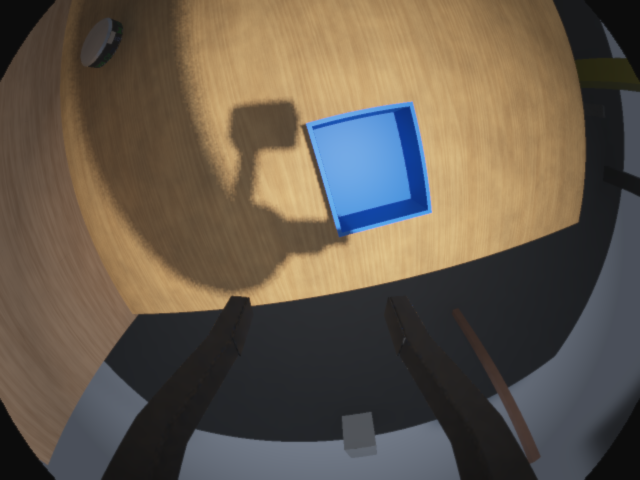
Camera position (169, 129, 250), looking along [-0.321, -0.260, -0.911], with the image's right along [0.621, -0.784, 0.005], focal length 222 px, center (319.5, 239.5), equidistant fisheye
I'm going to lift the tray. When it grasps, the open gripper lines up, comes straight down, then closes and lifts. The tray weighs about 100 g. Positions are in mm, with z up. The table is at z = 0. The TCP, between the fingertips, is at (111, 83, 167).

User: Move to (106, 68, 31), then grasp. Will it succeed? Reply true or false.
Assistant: false

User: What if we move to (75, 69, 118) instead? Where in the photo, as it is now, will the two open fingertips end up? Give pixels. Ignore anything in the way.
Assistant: (262, 299) and (349, 300)

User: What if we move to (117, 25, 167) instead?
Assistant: (345, 346) and (447, 334)

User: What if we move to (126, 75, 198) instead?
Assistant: (270, 348) and (440, 339)

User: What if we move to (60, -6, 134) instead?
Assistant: (324, 361) and (398, 356)

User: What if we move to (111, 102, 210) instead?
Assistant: (183, 352) and (378, 364)

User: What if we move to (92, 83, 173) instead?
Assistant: (234, 330) and (362, 333)

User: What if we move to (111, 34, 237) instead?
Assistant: (331, 467) and (476, 435)

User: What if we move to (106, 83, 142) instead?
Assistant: (258, 283) and (369, 283)
